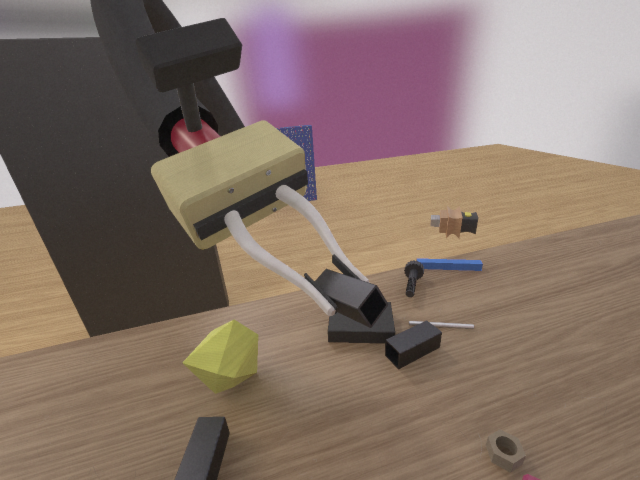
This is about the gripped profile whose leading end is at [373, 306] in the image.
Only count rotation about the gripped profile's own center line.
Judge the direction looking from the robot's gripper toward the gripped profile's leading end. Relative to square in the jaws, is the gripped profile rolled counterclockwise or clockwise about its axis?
Clockwise
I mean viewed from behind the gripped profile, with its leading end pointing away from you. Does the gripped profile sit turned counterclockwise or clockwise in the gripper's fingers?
Clockwise
